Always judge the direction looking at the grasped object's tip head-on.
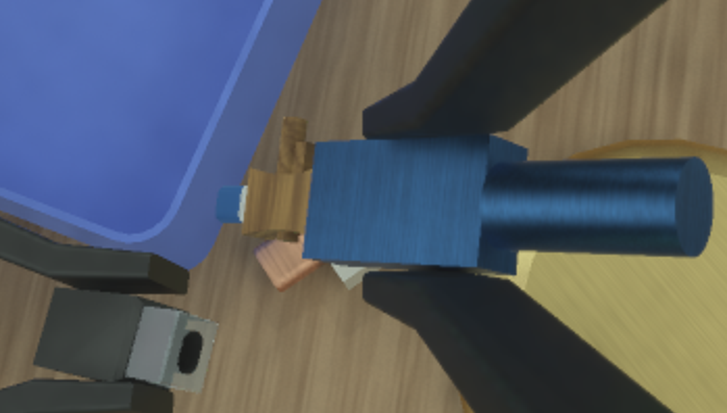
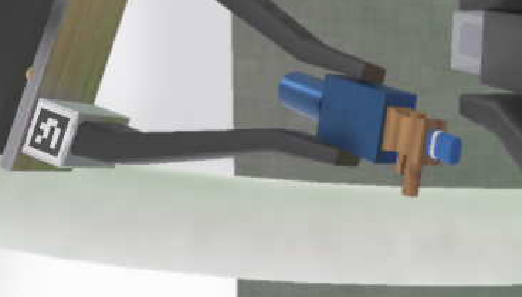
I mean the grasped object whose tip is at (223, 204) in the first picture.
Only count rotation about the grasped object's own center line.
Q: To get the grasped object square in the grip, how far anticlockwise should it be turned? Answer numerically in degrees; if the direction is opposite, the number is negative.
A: -9.7
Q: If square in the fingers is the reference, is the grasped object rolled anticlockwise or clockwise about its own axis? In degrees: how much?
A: 9.7° anticlockwise
